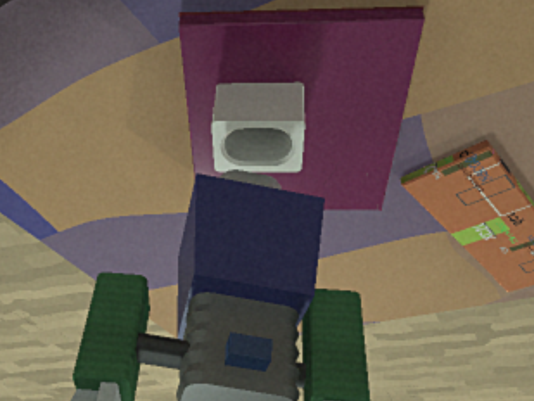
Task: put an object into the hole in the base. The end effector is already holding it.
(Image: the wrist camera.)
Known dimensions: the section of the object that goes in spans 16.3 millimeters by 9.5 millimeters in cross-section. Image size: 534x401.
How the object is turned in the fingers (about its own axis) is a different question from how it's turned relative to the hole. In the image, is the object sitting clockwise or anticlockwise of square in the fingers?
clockwise

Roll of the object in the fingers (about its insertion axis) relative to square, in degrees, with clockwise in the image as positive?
9°

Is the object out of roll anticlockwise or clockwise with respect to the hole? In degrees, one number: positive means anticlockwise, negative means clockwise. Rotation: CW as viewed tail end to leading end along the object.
-14

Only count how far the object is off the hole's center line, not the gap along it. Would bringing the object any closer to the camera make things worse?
No

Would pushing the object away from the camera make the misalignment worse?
Yes

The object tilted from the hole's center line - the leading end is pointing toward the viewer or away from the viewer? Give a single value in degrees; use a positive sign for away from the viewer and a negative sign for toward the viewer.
0
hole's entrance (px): (257, 147)
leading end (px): (248, 186)
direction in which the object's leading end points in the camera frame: [0.08, -0.79, 0.61]
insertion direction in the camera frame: [0.08, -0.79, 0.61]
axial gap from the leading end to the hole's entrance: 8.3 mm
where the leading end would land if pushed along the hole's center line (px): (250, 164)
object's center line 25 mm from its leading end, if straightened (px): (244, 262)
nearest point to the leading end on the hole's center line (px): (256, 169)
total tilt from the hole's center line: 0°
